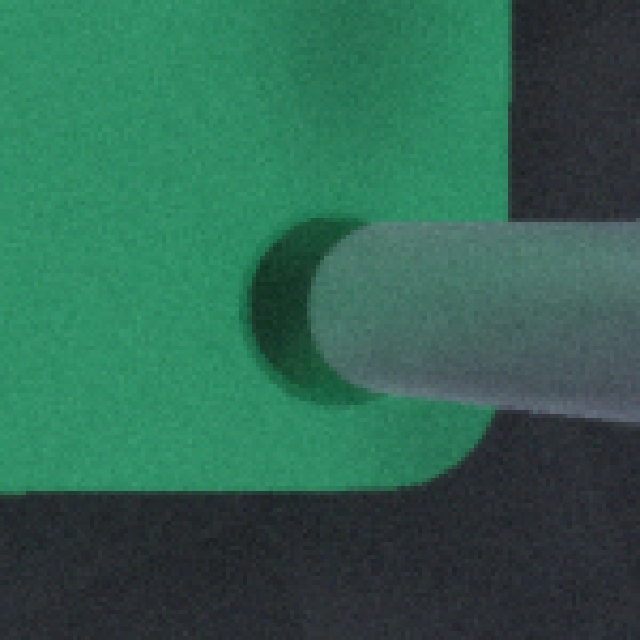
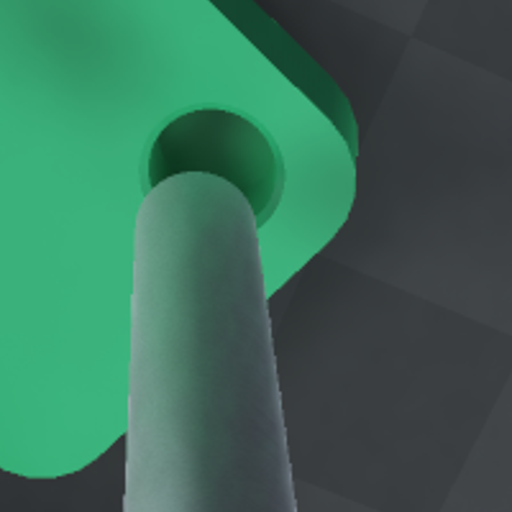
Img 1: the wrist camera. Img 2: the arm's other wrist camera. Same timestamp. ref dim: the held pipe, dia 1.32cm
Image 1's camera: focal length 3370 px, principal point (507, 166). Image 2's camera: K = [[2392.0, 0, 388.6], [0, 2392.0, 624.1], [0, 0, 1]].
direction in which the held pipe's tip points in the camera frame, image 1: [-0.40, 0.02, 0.92]
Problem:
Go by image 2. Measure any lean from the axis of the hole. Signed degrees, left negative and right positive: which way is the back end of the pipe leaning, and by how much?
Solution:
+4°
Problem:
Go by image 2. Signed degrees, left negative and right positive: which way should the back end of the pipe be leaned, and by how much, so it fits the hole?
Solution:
-4°
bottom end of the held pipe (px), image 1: (389, 307)
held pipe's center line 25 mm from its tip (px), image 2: (199, 296)
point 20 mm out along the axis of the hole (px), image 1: (399, 312)
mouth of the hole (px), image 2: (211, 174)
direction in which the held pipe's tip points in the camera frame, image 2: [-0.09, -0.41, 0.91]
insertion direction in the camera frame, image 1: [-0.28, 0.01, 0.96]
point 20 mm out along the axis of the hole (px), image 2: (200, 235)
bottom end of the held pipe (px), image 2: (195, 231)
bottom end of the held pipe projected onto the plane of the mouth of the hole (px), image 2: (207, 175)
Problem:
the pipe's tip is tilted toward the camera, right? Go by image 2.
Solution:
no
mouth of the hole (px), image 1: (339, 304)
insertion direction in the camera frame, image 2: [0.00, -0.49, 0.87]
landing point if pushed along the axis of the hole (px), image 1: (334, 301)
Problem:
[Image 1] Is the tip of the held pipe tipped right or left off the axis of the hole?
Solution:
left
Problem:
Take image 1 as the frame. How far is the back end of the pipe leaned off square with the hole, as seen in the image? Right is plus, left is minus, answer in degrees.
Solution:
7°
